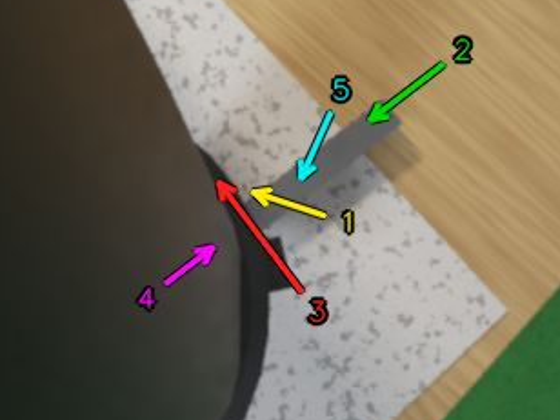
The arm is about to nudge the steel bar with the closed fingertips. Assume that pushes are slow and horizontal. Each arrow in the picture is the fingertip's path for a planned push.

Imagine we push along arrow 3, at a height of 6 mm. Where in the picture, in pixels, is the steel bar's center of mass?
[299, 181]

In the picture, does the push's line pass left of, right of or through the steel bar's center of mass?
Left of it

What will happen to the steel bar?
It slides, and turns clockwise by about 35° (seen from above).
